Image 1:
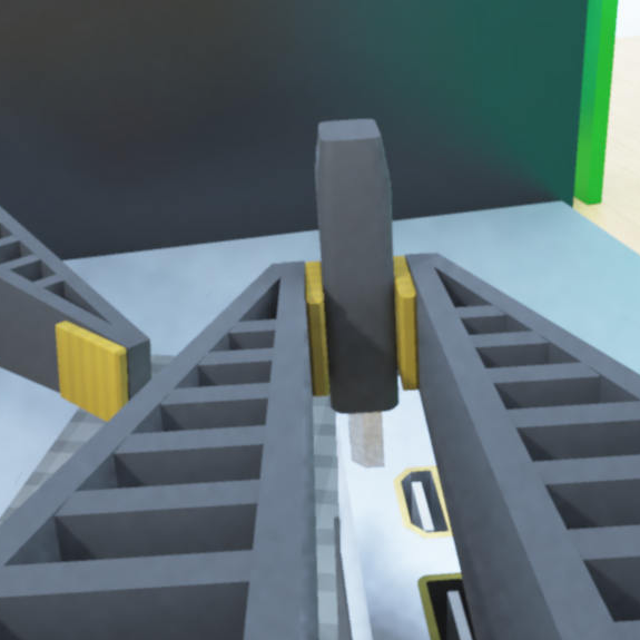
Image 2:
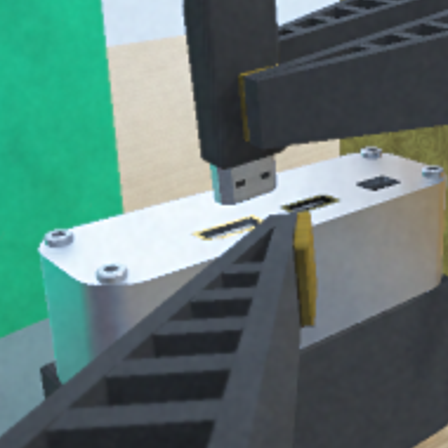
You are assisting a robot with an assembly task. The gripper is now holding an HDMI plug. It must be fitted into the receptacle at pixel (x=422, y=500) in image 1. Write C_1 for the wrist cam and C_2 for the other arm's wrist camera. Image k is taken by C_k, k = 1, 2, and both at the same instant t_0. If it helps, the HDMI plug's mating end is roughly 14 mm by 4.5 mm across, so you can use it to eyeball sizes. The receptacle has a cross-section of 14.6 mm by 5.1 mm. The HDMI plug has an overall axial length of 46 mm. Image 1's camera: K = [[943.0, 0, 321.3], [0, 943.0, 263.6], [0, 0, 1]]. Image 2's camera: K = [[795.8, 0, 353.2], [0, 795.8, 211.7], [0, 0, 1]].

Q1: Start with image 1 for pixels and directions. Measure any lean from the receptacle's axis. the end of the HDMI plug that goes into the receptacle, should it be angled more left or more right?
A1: left

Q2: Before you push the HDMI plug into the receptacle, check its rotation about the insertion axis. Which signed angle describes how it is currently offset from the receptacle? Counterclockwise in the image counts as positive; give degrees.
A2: -3°

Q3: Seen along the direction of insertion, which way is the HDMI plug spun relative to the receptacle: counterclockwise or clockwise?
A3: It's spun clockwise.

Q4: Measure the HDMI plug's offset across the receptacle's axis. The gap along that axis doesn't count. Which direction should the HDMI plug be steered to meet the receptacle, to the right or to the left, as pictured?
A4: It should be steered to the right.

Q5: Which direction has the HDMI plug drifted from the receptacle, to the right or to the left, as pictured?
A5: It has drifted to the left.

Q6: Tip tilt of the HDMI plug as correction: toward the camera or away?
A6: As correction, the tip should be tilted 4° away from the camera.

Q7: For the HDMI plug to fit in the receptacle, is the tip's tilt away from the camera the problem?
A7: No

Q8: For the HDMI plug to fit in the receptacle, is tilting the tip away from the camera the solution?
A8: Yes
